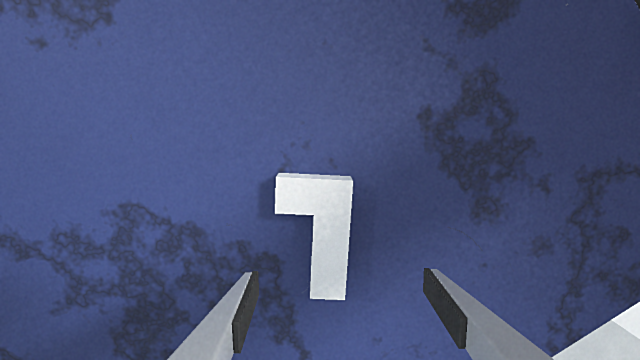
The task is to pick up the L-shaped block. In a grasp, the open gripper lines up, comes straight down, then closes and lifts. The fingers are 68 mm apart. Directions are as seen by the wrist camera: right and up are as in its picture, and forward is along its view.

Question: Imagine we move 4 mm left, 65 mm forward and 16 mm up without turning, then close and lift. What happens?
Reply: It's held firmly, and lifts cleanly.
